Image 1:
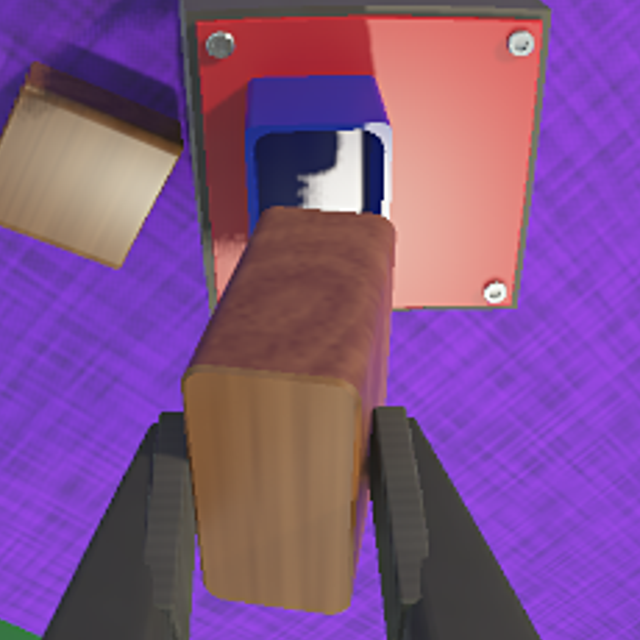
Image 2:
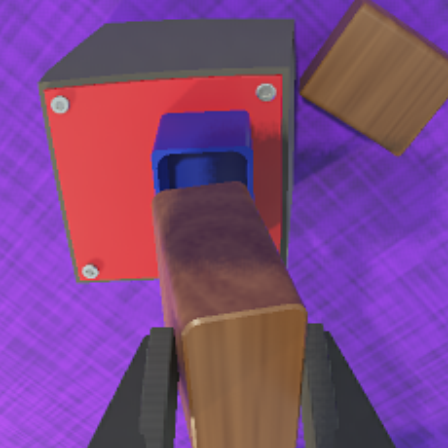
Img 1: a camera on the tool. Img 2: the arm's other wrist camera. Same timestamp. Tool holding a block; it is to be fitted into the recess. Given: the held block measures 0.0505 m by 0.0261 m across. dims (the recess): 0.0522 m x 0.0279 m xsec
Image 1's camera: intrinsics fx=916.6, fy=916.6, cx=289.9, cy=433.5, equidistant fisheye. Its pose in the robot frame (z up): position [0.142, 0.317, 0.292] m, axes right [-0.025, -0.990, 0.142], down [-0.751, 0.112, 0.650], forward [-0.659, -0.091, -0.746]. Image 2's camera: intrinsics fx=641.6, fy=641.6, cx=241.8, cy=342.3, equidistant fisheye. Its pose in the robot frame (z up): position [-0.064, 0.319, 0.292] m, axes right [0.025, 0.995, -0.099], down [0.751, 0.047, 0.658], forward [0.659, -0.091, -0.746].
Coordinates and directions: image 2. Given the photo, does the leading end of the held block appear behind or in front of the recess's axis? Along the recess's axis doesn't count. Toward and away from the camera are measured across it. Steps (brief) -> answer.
Image 2: leading end at (203, 261), recess at (206, 225)
Image 1: leading end at (326, 321), recess at (319, 239)
Let g be the gap along the axis, d the offset away from image 2's camera, and s the offset to the right in image 2
s ≈ -0.4 mm
In image 2 it looks 10.3 mm out along the axis: 0.51 g + 0.86 d = 10.3
In image 1 it looks 16.7 mm out along the axis: 0.49 g - 0.86 d - 0.15 s = 16.7
Solving: g = 26.9 mm, d = -4.0 mm
Answer: in front
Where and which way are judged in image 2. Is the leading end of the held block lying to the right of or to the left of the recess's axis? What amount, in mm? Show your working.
Leading end at (203, 261), recess at (206, 225)
Gap along the axis ≈ 26.9 mm
Pushed straight in, it lands at (205, 215)
Its miss has a component of 1.2 px to the left
Scale that way ≈ 3.11 px/mm
Offset = 1.2 / 3.11 = 0.4 mm
Answer: left, 0.4 mm
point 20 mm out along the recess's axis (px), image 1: (324, 286)
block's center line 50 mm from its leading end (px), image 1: (276, 490)
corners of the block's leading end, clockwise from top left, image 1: (262, 207), (393, 217), (380, 423), (268, 411)
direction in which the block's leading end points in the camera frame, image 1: [0.19, -0.63, 0.76]
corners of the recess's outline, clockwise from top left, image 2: (155, 154), (247, 150), (250, 289), (170, 292)
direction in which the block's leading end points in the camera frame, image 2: [-0.23, -0.66, 0.71]
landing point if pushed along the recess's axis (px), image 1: (319, 254)
